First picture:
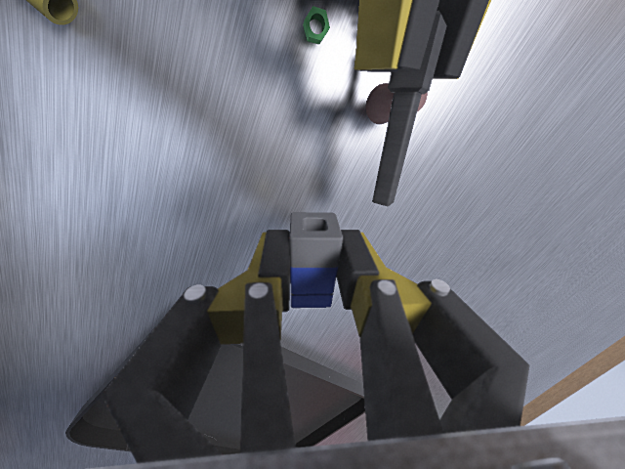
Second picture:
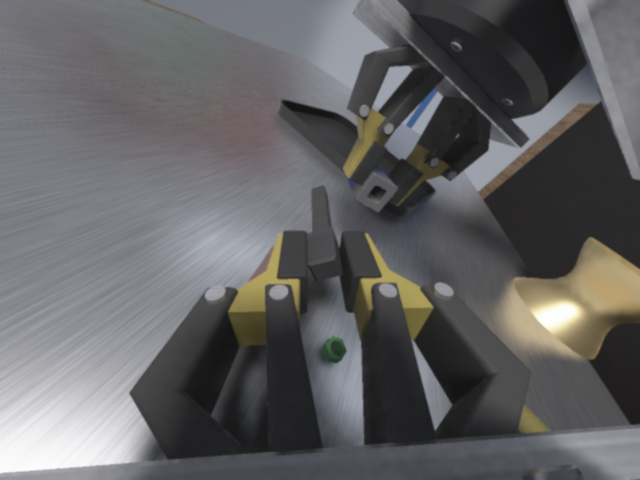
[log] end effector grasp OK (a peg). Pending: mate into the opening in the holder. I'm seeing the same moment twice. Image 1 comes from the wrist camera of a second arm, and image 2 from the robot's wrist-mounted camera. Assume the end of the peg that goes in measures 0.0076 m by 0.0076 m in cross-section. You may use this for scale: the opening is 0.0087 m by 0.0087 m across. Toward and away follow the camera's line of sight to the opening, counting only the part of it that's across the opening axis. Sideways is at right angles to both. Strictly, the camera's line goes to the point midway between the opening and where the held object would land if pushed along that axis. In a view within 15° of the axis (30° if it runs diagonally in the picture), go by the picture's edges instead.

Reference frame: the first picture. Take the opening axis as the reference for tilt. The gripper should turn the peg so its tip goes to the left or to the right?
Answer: So the tip goes to the left.
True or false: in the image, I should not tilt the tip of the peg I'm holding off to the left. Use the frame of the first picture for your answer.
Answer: False
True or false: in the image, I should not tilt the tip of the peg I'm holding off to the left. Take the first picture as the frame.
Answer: False
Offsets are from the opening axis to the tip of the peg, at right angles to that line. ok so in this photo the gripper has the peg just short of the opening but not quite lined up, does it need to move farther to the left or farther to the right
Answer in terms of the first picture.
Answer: farther to the left
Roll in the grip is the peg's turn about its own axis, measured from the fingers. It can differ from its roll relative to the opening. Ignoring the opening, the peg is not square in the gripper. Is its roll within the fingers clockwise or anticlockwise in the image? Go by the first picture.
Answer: Anticlockwise
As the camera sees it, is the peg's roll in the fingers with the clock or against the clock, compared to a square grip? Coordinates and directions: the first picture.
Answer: against the clock
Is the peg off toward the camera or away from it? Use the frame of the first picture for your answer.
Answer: away
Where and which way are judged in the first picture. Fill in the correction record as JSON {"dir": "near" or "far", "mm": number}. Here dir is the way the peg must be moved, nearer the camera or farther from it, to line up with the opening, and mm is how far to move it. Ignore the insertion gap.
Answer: {"dir": "near", "mm": 22.8}
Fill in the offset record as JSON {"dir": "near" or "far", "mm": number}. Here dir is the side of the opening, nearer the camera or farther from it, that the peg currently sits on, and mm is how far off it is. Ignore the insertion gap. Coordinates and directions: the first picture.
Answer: {"dir": "far", "mm": 22.8}
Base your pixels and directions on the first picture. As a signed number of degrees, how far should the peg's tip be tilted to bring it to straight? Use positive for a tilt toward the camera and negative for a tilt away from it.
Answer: -4°
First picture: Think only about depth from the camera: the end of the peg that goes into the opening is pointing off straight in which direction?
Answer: Toward the camera
